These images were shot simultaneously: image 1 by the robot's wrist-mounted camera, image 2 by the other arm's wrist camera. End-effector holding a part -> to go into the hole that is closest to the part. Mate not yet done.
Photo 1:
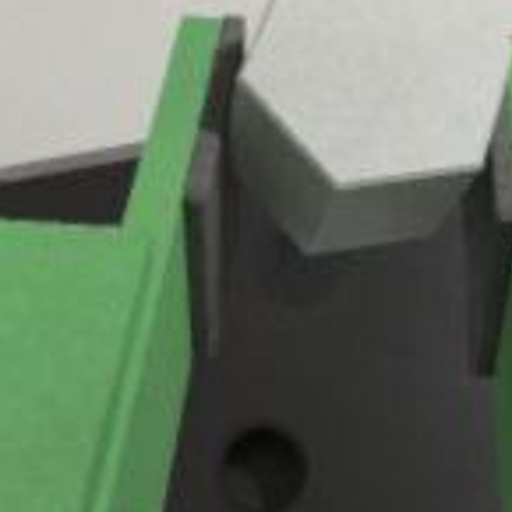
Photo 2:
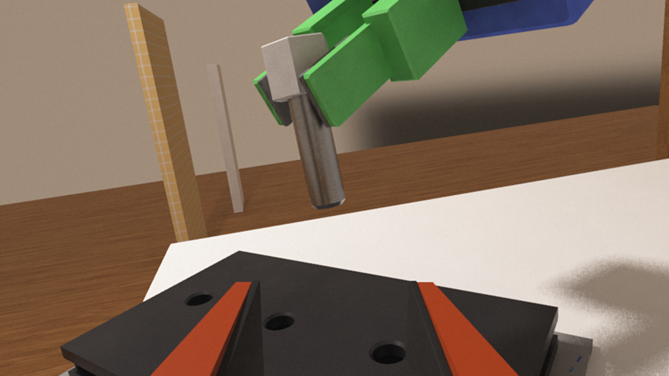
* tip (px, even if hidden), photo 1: (295, 260)
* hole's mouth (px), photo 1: (260, 467)
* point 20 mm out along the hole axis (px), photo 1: (255, 450)
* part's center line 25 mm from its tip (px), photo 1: (319, 204)
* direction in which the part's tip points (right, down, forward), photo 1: [-0.15, 0.45, 0.88]
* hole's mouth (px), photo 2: (388, 351)
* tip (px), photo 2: (329, 205)
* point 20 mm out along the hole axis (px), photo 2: (384, 313)
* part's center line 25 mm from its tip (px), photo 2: (316, 146)
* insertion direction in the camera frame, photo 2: [0.12, 0.96, 0.26]
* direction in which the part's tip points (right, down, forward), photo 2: [0.20, 0.97, 0.14]
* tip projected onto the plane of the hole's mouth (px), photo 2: (349, 364)
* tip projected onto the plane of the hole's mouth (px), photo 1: (303, 376)
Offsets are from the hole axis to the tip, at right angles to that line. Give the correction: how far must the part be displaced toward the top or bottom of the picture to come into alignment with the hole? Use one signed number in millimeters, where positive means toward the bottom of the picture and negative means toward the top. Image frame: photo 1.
+18 mm
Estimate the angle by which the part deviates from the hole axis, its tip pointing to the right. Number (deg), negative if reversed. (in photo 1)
-8
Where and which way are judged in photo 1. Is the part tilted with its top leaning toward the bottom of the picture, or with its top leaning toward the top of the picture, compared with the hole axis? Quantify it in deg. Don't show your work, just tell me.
1° down
